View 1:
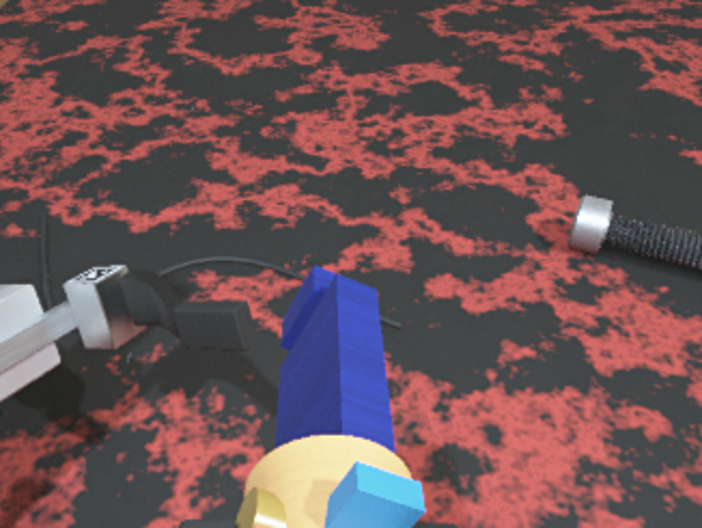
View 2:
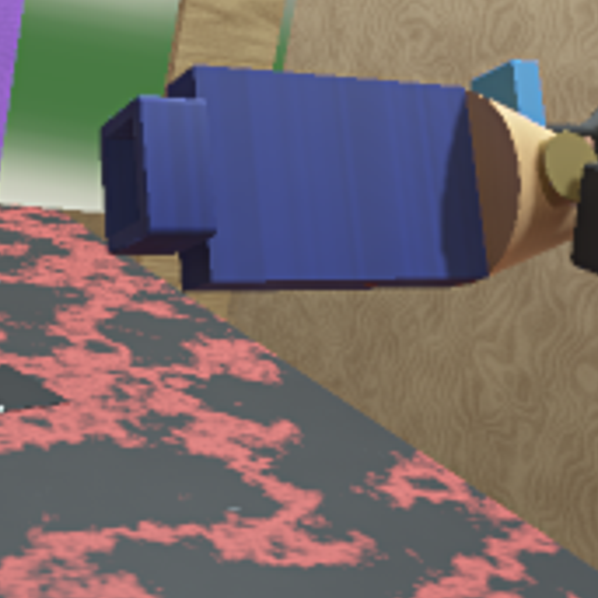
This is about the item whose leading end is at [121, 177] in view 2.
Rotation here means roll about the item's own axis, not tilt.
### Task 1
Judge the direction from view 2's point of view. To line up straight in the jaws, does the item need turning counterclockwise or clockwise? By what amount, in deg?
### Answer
Clockwise, 26°
